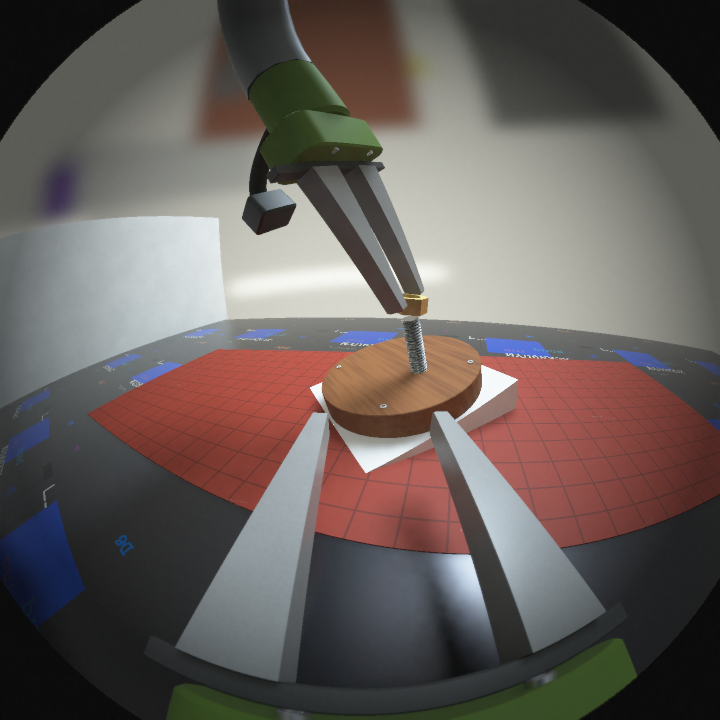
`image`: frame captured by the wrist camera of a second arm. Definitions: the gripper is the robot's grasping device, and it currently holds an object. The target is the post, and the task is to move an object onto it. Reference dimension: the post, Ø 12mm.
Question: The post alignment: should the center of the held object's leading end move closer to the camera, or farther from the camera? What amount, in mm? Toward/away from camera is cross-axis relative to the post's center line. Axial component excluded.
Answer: Unclear from this view: somewhere between 0.0 mm and 10.0 mm farther. A closer look or another angle would help.
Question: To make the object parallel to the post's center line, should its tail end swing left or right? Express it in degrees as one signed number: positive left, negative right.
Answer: 15
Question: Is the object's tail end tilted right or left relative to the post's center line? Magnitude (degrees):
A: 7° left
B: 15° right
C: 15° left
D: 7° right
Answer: B
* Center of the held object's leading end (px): (409, 312)
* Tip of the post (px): (409, 318)
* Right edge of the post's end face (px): (418, 316)
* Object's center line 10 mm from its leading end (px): (410, 296)
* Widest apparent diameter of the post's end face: 18 px
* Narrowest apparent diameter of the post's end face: 5 px
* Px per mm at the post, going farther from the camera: 0.4
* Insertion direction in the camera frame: [0.24, 0.89, 0.38]
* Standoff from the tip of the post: 4.5 mm
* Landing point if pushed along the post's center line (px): (411, 318)
